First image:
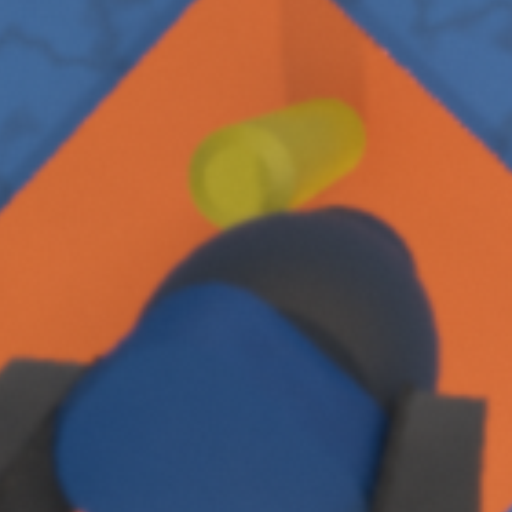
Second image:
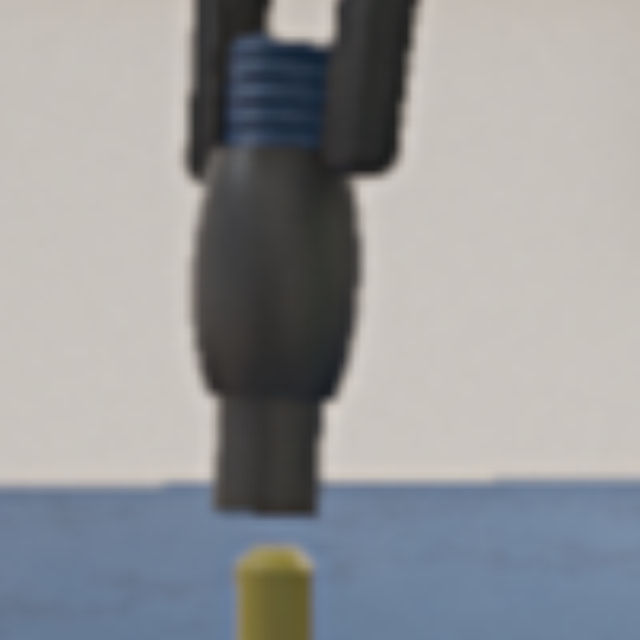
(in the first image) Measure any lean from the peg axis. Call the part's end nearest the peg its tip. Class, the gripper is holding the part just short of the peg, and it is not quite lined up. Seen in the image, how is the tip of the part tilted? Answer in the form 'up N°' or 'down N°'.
up 4°
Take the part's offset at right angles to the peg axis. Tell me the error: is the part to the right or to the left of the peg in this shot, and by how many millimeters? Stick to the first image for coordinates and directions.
To the right, 10.1 millimeters
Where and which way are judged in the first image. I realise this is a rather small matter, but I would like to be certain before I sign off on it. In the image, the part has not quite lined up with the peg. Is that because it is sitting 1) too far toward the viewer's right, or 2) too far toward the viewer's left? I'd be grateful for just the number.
1
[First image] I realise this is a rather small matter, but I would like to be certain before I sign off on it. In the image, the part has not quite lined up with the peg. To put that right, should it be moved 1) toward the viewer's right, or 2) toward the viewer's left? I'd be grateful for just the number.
2
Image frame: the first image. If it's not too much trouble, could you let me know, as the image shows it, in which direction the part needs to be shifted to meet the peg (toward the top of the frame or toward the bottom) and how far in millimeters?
Toward the top of the frame, 9.7 mm
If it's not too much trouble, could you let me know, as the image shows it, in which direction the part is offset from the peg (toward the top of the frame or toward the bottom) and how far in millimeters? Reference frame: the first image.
Toward the bottom of the frame, 9.7 mm
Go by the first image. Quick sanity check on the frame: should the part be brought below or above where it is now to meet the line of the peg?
Above
